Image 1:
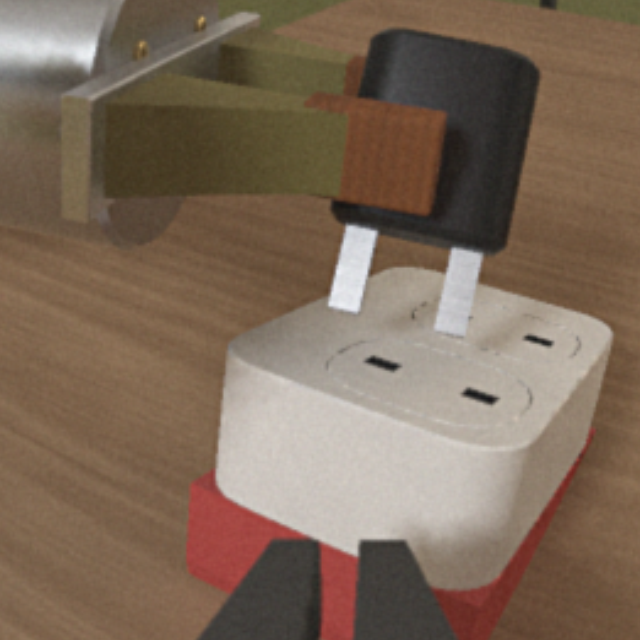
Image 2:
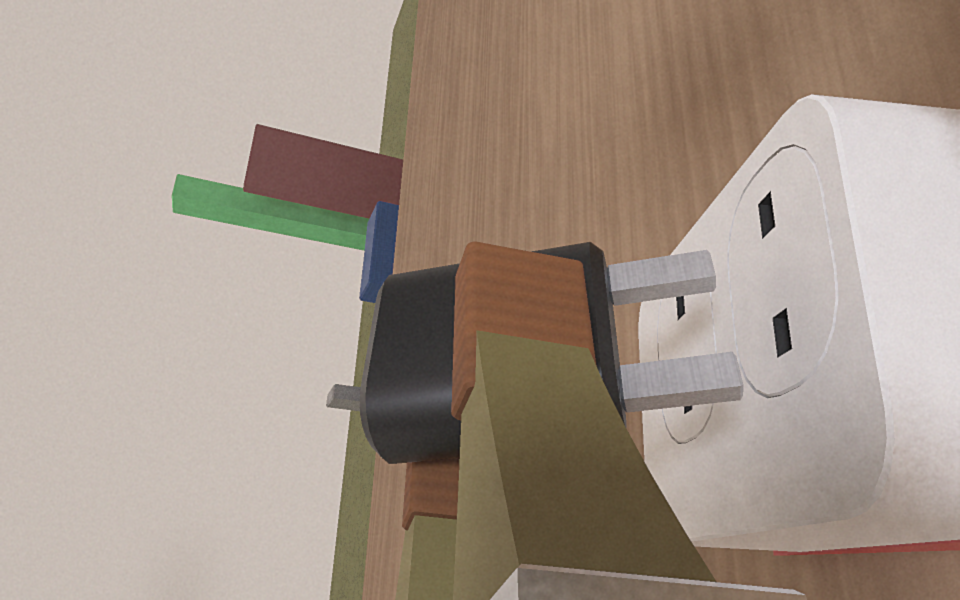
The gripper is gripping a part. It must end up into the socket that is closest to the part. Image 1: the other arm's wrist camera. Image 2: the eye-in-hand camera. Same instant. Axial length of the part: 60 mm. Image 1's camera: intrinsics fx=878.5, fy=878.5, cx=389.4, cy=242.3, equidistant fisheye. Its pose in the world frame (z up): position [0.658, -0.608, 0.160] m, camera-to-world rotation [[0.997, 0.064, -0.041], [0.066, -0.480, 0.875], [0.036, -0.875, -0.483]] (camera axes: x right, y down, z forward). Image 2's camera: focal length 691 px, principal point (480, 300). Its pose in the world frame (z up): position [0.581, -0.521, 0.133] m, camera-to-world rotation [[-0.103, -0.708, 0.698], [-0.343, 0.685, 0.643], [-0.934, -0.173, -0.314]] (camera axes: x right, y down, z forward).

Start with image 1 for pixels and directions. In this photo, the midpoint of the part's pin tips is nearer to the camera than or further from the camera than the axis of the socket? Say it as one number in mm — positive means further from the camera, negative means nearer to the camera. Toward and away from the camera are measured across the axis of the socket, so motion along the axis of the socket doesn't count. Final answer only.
3.1
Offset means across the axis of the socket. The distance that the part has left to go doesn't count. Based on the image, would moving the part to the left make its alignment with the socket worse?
Yes
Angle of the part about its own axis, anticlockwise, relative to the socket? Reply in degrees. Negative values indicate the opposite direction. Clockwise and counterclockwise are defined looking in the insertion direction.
18
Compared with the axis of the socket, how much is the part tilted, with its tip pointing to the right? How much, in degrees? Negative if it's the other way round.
-2
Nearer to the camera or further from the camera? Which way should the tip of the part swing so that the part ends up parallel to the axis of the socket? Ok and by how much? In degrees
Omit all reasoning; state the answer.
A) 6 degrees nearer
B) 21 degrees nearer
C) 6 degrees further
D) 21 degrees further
D
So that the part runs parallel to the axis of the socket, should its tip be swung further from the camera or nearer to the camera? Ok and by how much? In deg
21 degrees further
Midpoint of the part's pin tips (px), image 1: (396, 324)
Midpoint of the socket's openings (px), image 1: (430, 379)
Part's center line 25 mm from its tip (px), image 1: (422, 205)
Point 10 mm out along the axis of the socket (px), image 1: (439, 334)
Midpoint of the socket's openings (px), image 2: (773, 271)
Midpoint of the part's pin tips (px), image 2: (725, 319)
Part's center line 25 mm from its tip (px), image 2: (573, 339)
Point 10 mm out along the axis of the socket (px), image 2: (716, 267)
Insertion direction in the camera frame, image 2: [0.99, 0.08, 0.07]
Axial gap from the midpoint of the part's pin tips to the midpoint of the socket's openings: 9.5 mm
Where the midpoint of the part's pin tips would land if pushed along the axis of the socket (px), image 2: (781, 323)
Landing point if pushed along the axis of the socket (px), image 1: (388, 366)
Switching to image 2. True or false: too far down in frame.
True
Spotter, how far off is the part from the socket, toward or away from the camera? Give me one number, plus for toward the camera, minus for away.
+4.2 mm
